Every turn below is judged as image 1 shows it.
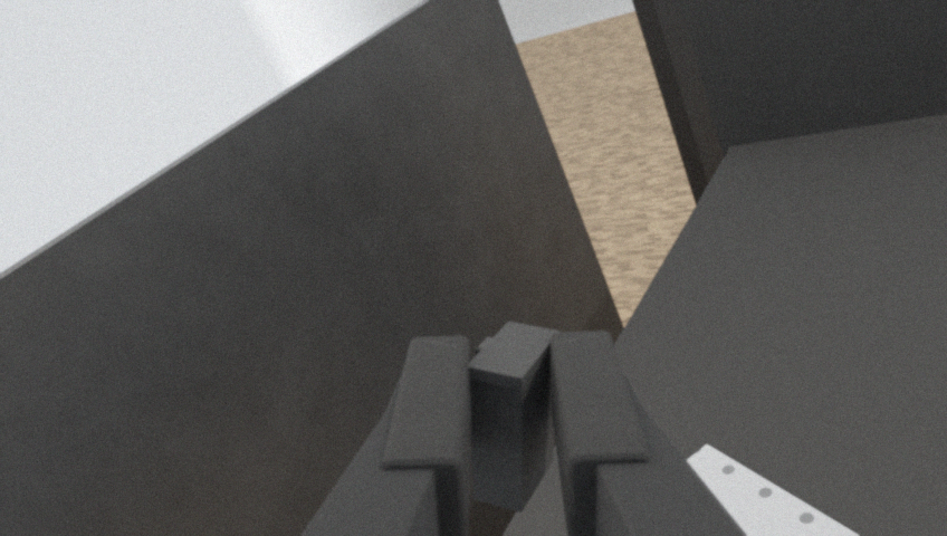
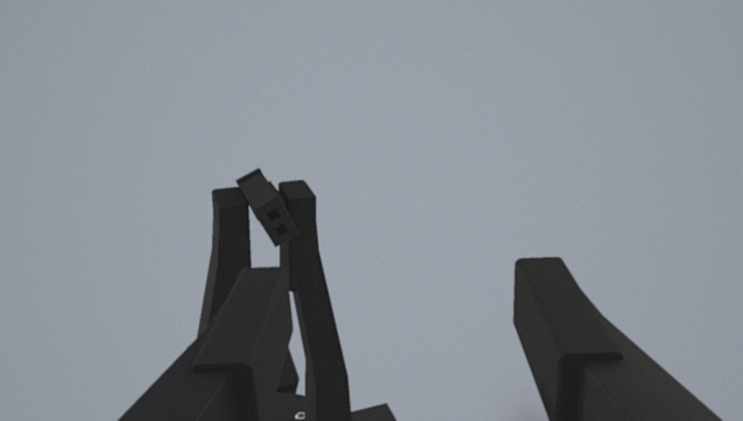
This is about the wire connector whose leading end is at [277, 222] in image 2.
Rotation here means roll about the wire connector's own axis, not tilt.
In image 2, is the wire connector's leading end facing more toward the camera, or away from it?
toward
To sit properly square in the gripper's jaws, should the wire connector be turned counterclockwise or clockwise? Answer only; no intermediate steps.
counterclockwise
